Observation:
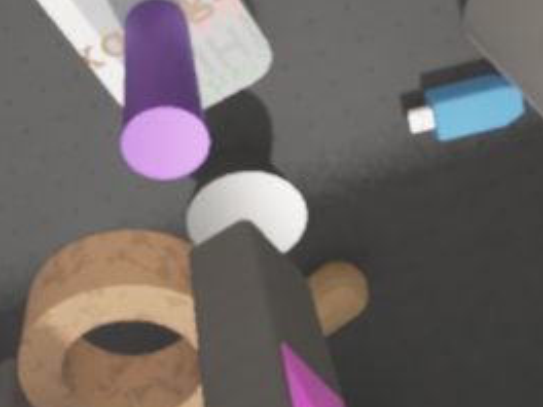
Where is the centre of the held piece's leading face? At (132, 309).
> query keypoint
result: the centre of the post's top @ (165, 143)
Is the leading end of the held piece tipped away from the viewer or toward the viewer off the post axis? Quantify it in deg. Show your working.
Leading end at (132, 309)
10 mm back along its center line: (132, 375)
If it were straight, that would be at (132, 376)
The difference has a component of 0.8 px toward the viewer
At about 5.08 px/mm, that's 0.8 / 5.08 = 0.2 mm
Its back end leans asin(0.2 / 10) = 1° that way, so its leading end points away from the viewer
=> 1° away
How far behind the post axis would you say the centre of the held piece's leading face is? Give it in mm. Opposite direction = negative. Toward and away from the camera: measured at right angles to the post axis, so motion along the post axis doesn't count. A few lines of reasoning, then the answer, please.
Leading end at (132, 309), post at (165, 143)
Gap along the axis ≈ 38.4 mm
Pushed straight on, it lands at (131, 140)
Its miss has a component of 4.8 px toward the viewer
Scale that way ≈ 3.98 px/mm
Offset = 4.8 / 3.98 = 1.2 mm
=> -1.2
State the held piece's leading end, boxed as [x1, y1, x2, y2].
[28, 229, 235, 382]
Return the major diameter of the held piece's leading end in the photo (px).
207
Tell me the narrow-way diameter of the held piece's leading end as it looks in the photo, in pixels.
153
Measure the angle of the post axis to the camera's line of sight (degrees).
39
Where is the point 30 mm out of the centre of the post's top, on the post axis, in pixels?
(174, 267)
